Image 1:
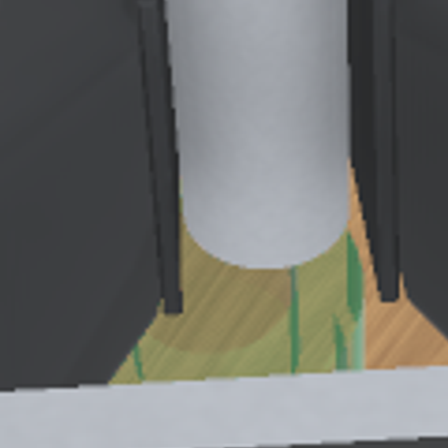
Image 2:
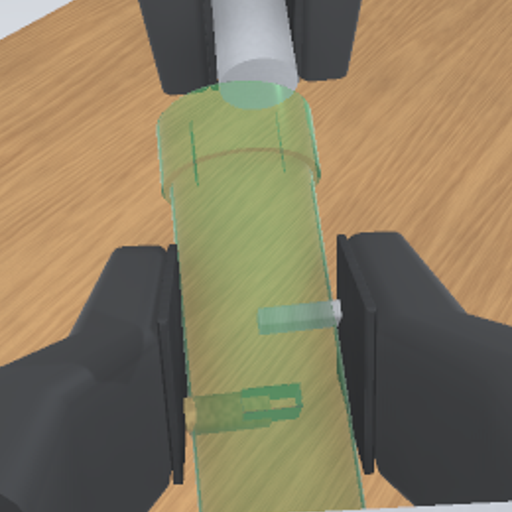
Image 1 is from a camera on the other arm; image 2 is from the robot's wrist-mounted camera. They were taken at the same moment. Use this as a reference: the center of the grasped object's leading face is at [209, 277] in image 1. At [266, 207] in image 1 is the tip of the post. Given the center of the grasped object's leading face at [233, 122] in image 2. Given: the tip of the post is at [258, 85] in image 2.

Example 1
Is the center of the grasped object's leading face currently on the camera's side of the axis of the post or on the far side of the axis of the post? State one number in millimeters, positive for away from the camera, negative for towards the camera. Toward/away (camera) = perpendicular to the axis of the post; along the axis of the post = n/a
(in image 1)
-0.2
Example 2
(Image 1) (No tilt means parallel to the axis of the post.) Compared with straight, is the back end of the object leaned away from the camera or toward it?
Away from the camera
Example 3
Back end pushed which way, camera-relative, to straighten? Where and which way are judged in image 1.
Toward the camera.
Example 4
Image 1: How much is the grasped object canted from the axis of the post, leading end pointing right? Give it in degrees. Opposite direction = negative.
-1
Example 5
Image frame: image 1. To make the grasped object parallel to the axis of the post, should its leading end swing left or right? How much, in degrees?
Right, 1 degree
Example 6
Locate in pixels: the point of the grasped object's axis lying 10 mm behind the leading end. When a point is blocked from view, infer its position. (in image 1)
[217, 359]
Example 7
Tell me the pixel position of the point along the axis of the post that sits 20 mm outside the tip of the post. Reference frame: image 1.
[275, 400]
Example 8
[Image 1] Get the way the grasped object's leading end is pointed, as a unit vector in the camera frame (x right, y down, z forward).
[-0.08, -0.80, -0.60]
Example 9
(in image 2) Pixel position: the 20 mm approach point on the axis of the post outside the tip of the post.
[275, 202]
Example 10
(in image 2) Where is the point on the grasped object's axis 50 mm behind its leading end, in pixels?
[278, 485]
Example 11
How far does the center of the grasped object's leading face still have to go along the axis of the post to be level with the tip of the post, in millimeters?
6.3 mm
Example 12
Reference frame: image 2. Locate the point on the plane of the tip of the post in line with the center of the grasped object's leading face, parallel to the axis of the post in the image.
[229, 87]
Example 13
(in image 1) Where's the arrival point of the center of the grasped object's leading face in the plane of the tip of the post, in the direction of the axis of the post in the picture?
[204, 212]
